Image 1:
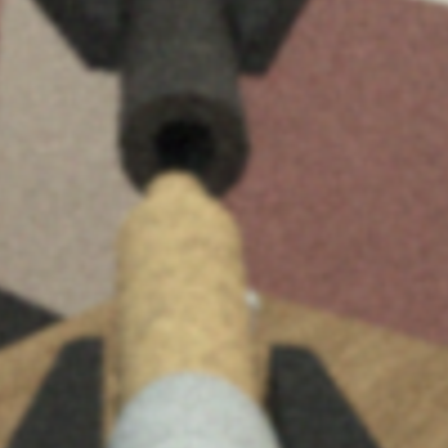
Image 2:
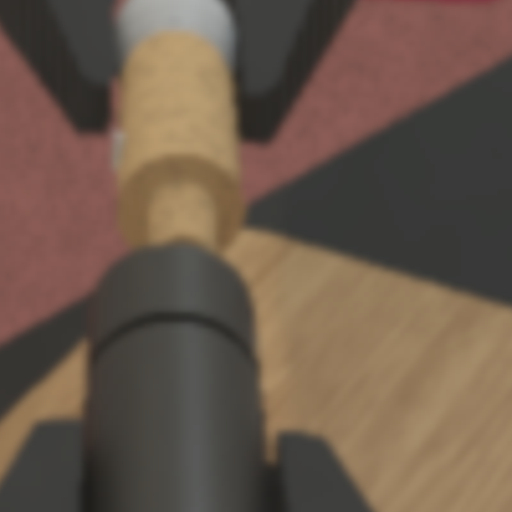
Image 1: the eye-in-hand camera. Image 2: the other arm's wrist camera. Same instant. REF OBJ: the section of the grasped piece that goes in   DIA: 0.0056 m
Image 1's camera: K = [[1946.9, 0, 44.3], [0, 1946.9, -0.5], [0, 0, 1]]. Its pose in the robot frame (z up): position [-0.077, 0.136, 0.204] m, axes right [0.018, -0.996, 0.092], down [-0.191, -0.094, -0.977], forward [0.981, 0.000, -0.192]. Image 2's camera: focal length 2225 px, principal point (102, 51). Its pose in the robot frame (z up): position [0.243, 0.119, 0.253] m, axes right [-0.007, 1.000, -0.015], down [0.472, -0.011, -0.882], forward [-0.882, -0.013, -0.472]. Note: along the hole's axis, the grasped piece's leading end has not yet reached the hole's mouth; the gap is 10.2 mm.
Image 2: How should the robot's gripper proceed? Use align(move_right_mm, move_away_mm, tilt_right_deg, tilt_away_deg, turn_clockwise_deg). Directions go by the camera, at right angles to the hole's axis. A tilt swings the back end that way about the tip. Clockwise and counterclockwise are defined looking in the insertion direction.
align(-1.0, -1.1, 0, 0, 0)
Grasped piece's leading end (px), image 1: (174, 200)
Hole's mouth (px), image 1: (184, 149)
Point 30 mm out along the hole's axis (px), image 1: (195, 288)
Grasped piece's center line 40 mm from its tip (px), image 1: (189, 429)
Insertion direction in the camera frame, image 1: [0.04, -0.30, 0.95]
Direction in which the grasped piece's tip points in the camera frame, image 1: [0.04, -0.31, 0.95]
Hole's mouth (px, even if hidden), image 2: (171, 314)
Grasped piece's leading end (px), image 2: (182, 265)
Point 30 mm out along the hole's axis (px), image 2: (167, 153)
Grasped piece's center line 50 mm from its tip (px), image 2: (174, 43)
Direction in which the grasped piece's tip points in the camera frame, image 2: [-0.02, 0.36, -0.93]
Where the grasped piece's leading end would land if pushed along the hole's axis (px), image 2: (185, 326)
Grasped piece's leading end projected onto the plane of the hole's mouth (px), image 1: (172, 158)
